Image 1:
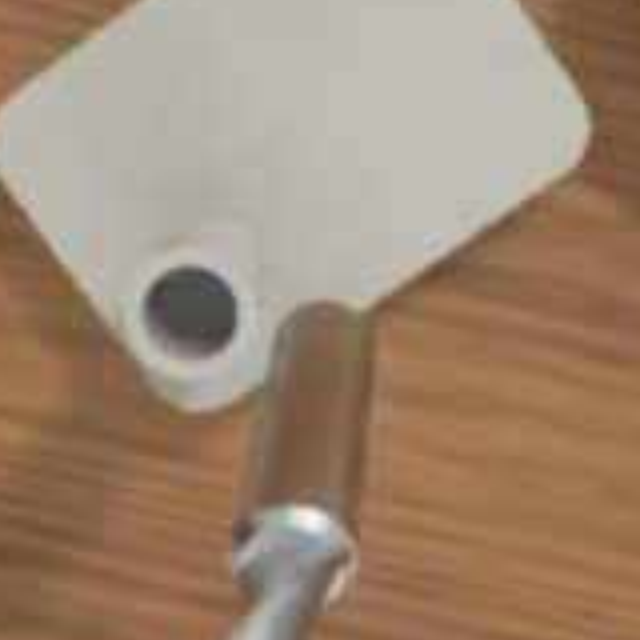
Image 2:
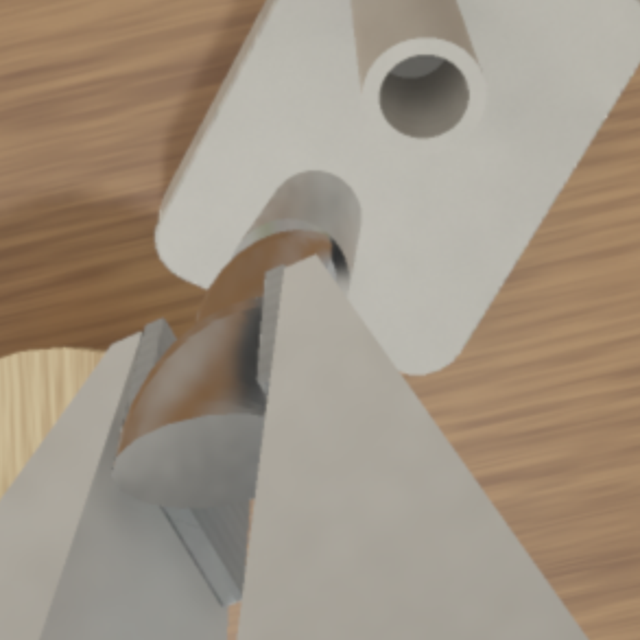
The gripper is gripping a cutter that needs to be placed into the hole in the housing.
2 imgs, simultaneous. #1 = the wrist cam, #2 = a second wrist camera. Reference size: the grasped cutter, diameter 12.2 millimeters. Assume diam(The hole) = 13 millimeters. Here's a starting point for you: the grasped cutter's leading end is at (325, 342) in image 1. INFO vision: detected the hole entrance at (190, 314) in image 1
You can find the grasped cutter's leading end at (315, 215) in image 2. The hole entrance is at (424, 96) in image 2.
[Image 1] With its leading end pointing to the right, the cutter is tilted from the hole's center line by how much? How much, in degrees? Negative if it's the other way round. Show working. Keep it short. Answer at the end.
Leading end at (325, 342)
50 mm back along its center line: (285, 608)
If it were straight, that would be at (331, 447)
The difference has a component of 47.6 px to the left
At about 11.55 px/mm, that's 47.6 / 11.55 = 4.1 mm
Its tail end leans asin(4.1 / 50) = 5° that way, so its leading end points to the right
Final answer: 5
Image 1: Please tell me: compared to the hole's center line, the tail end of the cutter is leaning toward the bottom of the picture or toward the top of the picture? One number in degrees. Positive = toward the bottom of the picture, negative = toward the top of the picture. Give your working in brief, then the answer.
Leading end at (325, 342)
50 mm back along its center line: (285, 608)
If it were straight, that would be at (331, 447)
The difference has a component of 170.1 px toward the bottom of the picture
At about 10.99 px/mm, that's 170.1 / 10.99 = 15.5 mm
Its tail end leans asin(15.5 / 50) = 18° that way, so its leading end points toward the top of the picture
Final answer: 18
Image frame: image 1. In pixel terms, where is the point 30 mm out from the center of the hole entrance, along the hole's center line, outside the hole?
(168, 356)
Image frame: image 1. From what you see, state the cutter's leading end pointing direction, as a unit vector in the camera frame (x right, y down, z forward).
[0.05, -0.56, 0.83]
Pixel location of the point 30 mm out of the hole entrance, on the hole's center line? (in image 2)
(445, 187)
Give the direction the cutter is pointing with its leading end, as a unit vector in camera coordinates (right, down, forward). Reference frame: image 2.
[0.03, -0.02, 1.00]
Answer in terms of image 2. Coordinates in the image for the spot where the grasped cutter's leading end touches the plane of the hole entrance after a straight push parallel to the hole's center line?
(313, 150)
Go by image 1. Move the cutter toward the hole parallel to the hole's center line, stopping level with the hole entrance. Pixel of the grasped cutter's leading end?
(324, 314)
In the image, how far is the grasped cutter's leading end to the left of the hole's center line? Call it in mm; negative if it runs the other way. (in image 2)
16.7
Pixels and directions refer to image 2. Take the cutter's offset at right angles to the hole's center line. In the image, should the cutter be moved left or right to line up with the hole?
Right
